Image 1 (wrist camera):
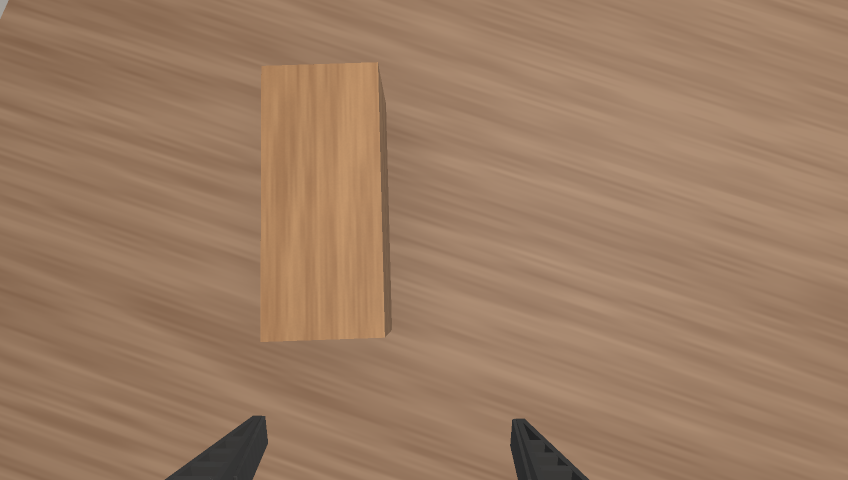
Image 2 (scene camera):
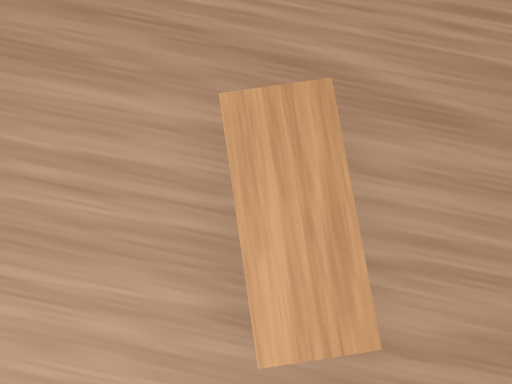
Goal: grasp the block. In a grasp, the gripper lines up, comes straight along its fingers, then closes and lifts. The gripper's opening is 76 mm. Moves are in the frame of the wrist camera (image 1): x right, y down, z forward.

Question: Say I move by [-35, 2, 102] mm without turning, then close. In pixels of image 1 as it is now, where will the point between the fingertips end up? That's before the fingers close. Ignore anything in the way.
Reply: [335, 358]

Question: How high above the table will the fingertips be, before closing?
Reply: 7 mm

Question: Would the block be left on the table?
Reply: Yes

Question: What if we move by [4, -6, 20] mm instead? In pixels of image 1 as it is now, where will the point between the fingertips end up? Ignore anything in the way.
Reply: [405, 392]

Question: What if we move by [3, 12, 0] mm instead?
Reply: [399, 467]

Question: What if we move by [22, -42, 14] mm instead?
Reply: [456, 290]

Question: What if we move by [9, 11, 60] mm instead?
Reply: [420, 402]
